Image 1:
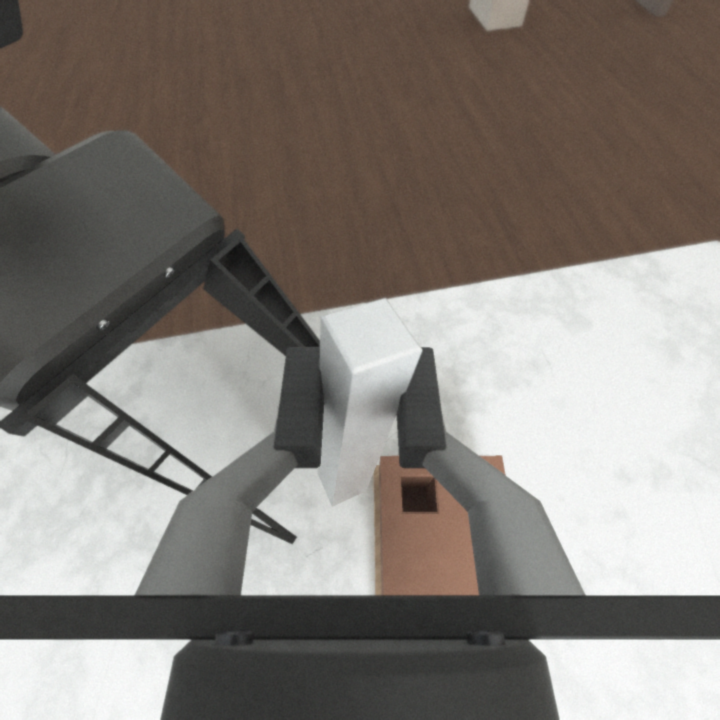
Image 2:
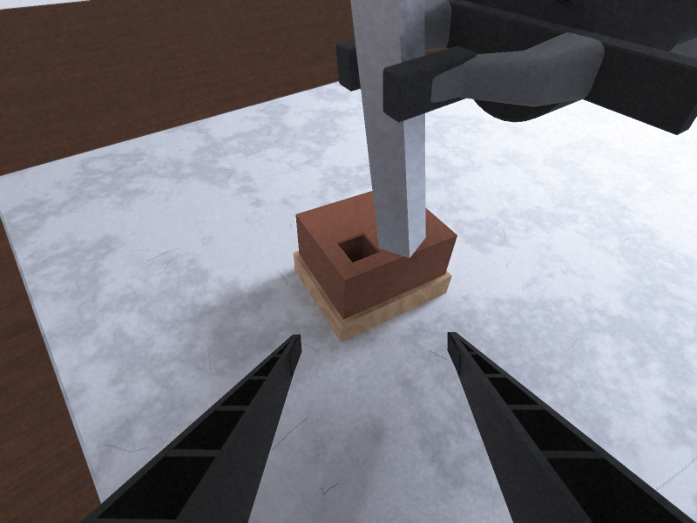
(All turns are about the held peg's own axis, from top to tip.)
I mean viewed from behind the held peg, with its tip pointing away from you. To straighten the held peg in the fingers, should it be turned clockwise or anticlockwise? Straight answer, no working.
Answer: Clockwise
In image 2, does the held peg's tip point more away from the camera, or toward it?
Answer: Away
